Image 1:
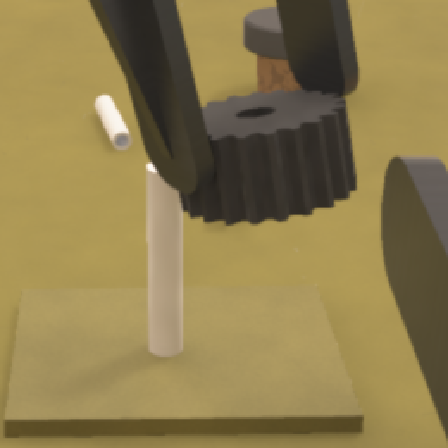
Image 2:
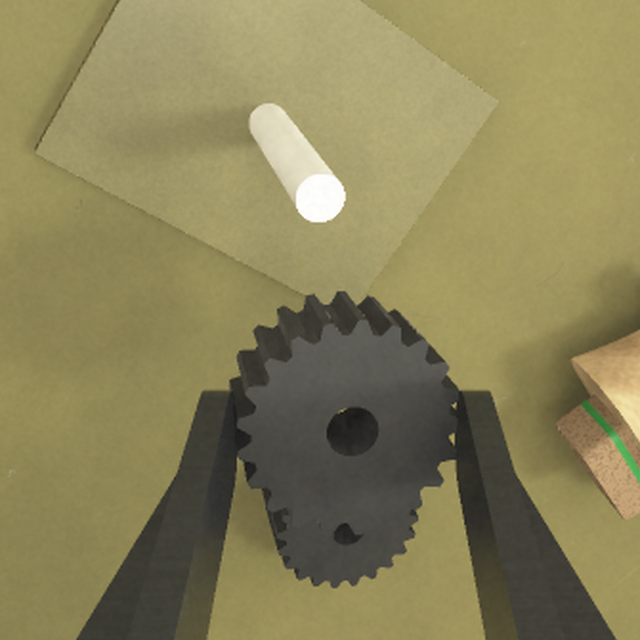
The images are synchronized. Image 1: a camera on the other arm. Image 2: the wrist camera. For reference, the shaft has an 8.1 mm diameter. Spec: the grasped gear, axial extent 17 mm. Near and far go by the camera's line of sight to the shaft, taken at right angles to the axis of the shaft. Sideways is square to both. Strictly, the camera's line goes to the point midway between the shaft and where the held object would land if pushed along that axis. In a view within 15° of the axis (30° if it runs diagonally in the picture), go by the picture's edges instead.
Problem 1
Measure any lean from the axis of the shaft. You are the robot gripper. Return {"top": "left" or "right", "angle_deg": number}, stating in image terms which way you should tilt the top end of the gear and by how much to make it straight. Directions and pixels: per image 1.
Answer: {"top": "right", "angle_deg": 9}
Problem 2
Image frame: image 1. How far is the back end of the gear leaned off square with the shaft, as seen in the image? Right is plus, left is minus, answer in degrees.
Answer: -9°
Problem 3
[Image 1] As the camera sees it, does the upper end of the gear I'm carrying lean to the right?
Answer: No
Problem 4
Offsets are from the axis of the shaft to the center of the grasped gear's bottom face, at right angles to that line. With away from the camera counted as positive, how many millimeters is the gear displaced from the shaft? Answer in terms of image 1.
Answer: -25.3 mm
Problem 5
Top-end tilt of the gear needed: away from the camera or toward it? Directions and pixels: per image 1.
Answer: The top end needs tilting 6° toward the camera.
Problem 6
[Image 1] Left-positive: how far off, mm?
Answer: -22.2 mm
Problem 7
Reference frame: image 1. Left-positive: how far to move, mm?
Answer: 22.2 mm
